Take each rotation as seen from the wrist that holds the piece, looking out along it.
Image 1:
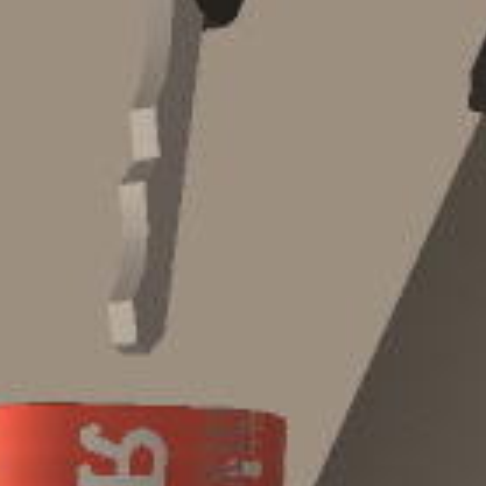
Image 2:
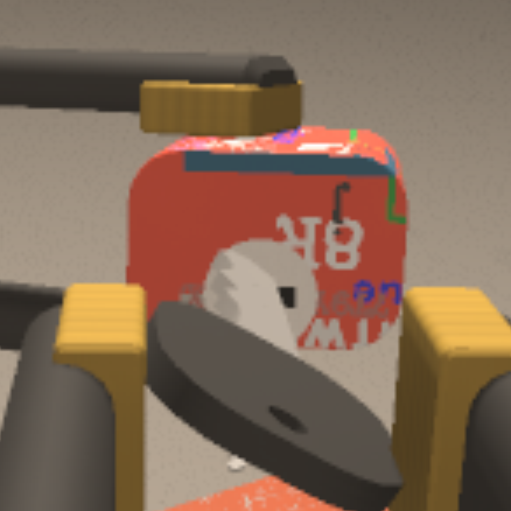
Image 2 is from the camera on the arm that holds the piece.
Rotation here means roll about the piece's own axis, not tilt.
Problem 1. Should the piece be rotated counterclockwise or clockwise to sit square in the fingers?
counterclockwise
